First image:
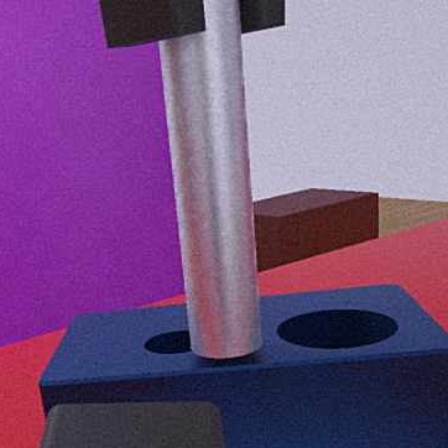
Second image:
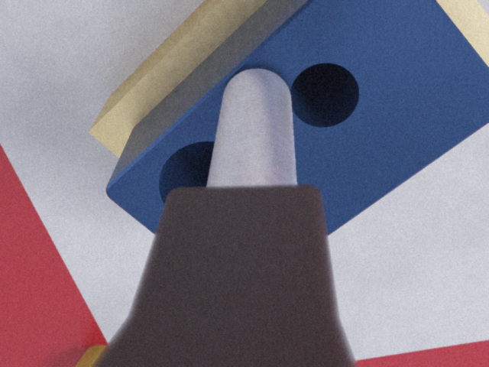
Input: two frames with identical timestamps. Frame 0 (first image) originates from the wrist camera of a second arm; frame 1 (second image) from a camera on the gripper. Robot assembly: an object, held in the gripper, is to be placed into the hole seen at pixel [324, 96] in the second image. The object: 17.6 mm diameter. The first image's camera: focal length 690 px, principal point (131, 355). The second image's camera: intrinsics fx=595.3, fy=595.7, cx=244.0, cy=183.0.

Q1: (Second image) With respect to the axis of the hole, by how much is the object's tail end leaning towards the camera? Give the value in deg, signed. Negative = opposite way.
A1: 0
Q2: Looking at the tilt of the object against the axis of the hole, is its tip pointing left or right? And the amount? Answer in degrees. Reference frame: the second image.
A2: 0°
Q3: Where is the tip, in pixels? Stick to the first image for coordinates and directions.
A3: (226, 344)
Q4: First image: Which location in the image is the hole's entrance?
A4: (177, 341)
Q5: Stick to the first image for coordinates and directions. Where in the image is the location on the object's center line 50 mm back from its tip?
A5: (208, 137)
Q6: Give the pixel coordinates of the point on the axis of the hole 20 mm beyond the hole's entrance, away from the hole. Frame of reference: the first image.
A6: (168, 269)
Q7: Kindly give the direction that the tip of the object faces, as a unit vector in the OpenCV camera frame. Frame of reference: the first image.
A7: [0.13, 0.93, 0.35]
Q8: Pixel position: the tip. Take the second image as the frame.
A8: (256, 101)
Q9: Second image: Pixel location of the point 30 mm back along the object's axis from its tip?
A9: (253, 157)
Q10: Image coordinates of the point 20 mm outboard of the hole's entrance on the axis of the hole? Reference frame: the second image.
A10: (330, 130)
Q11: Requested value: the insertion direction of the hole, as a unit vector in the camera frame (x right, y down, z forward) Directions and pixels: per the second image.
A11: [0.04, -0.52, 0.85]
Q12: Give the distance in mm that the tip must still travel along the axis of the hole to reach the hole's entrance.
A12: 2.2 mm
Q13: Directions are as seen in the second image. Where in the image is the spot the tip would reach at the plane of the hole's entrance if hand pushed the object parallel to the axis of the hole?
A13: (257, 97)
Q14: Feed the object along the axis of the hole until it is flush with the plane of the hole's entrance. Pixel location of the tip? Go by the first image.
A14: (227, 352)
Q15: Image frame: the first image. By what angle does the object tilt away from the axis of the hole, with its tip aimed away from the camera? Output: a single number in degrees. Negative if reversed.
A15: 0
